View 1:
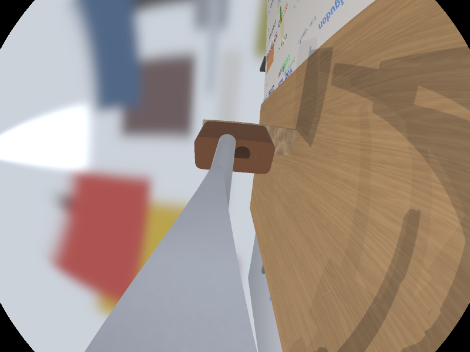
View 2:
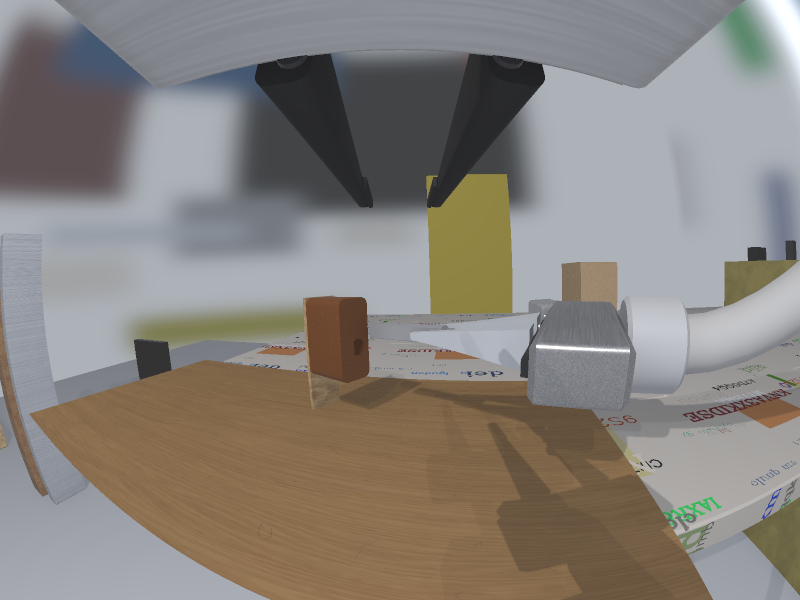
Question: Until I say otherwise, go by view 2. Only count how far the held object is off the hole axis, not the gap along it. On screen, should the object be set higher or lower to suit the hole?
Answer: lower
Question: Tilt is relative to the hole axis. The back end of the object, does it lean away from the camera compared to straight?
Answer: No
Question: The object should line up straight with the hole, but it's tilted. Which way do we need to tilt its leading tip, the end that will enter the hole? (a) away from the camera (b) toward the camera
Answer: b
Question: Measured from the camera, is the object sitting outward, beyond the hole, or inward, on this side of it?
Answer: Outward
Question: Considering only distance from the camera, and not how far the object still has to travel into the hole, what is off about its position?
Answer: It is too far from the camera
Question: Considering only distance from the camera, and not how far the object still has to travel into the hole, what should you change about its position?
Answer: Move it closer to the camera
